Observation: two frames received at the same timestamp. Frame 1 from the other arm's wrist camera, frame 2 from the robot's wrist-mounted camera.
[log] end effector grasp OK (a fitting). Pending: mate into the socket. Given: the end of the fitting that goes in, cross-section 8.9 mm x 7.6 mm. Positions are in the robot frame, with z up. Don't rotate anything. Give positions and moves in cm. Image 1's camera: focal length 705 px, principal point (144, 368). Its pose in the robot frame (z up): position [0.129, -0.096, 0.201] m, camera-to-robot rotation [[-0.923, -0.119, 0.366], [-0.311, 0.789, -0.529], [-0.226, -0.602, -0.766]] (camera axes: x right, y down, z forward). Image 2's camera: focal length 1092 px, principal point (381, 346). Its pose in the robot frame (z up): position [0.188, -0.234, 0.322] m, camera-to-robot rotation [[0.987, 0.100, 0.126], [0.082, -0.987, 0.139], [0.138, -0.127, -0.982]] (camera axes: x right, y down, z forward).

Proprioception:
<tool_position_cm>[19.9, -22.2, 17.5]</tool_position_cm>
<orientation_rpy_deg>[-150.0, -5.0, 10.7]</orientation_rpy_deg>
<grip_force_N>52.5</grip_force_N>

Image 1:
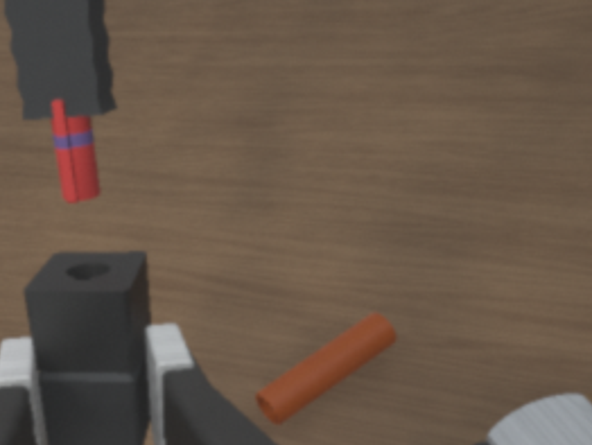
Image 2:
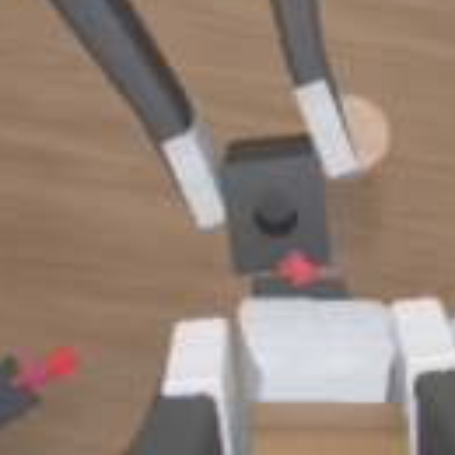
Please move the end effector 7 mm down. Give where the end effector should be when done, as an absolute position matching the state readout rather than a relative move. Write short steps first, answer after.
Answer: Now at [19.9, -22.2, 17.5]
Move by [0.0, 0.0, -0.7]
x: 19.9 + 0.0 = 19.9
y: -22.2 + 0.0 = -22.2
z: 17.5 - 0.7 = 16.8
So: [19.9, -22.2, 16.8]
